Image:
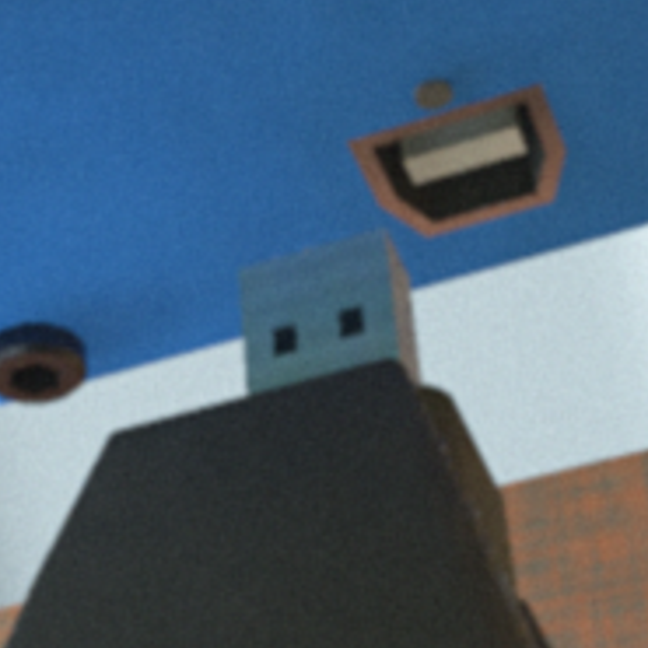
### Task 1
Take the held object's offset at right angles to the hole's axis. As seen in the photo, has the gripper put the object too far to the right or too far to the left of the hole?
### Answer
It has put it too far to the left.

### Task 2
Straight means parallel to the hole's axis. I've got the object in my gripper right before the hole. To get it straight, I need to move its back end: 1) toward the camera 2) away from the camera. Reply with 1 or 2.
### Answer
2

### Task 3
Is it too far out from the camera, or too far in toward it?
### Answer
Too far in toward the camera, 1.7 mm.

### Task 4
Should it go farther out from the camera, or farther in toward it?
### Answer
Farther out from the camera, 1.7 mm.

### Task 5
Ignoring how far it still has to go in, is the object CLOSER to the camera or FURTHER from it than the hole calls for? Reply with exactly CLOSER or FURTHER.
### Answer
CLOSER
